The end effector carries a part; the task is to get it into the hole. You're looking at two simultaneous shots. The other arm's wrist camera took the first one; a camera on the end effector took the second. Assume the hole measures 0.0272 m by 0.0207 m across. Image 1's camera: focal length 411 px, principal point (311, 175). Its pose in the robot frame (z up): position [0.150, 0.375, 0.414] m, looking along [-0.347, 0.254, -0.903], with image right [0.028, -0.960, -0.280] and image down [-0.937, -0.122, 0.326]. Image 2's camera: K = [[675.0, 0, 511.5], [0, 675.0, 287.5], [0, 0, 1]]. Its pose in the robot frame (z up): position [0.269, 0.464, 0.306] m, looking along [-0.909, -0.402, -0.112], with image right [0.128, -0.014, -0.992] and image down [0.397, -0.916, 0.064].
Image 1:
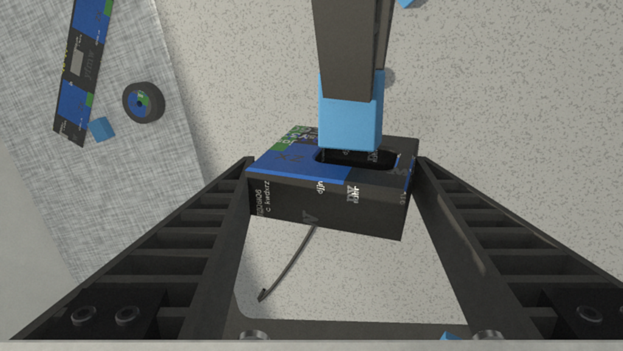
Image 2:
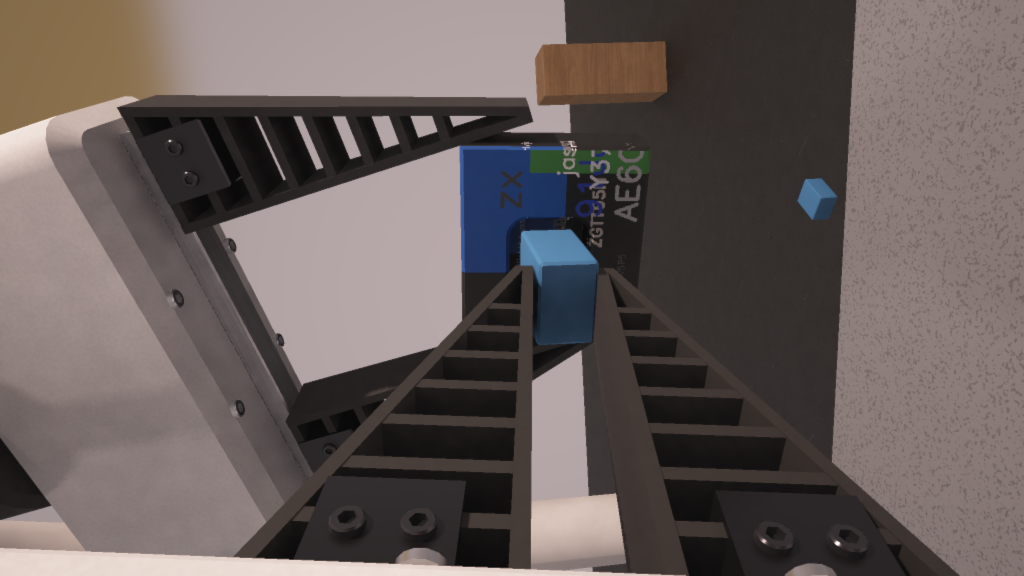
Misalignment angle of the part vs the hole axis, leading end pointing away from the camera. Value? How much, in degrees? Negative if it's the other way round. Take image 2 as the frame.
1
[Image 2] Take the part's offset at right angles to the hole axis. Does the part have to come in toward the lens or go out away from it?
out
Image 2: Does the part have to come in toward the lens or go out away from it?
out
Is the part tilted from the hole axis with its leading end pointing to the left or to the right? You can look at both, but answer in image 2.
left
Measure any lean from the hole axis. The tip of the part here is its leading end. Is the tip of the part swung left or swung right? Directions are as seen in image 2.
It's swung left.
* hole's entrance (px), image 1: (357, 154)
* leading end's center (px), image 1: (350, 145)
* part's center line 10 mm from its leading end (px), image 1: (351, 116)
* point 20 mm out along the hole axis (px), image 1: (360, 98)
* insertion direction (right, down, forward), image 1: [0.00, 0.90, 0.43]
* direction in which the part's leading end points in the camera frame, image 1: [0.00, 0.95, 0.32]
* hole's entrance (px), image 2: (548, 270)
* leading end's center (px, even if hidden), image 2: (545, 266)
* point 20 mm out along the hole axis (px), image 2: (556, 302)
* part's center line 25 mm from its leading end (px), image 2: (567, 304)
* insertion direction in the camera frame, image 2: [-0.03, -0.40, 0.92]
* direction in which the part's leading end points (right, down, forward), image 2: [-0.15, -0.36, 0.92]
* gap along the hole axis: 4 mm
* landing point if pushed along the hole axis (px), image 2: (544, 261)
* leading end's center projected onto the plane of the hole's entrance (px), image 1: (349, 154)
